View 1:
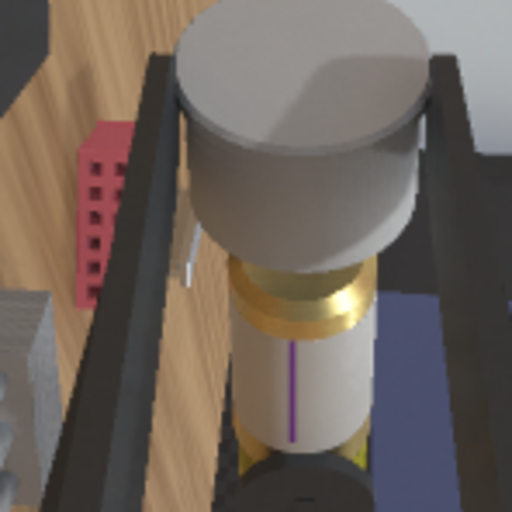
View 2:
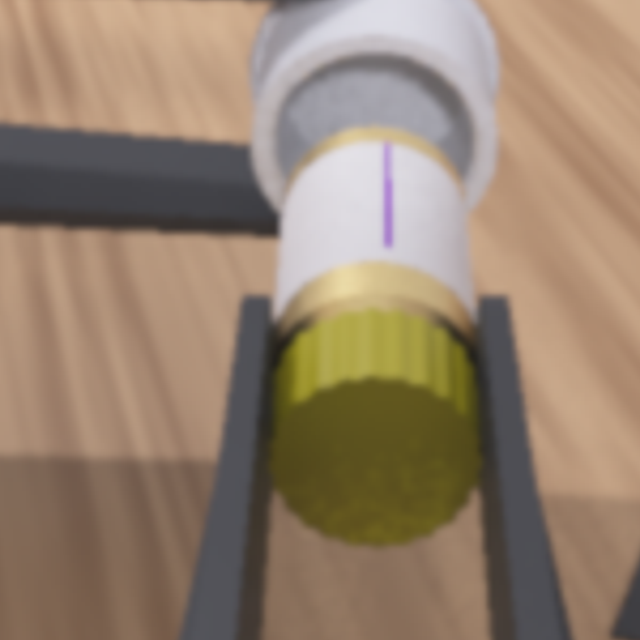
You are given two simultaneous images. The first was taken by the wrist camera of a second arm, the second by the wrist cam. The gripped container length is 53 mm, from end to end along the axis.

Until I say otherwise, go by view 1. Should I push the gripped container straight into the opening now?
Yes. It's lined up and straight, so push it straight in.
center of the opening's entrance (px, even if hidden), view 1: (302, 185)
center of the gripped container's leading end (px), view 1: (302, 253)
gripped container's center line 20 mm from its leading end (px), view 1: (302, 340)
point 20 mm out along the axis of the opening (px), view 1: (302, 280)
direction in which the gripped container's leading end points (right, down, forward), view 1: [-0.01, -0.80, -0.60]
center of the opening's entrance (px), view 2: (374, 146)
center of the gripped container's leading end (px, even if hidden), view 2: (374, 199)
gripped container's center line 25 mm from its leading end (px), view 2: (374, 308)
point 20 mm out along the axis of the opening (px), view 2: (374, 223)
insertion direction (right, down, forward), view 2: [0.02, -0.44, 0.90]
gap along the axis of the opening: 14.1 mm
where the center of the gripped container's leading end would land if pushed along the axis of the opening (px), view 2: (374, 146)
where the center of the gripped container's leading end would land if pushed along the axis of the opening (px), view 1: (302, 185)
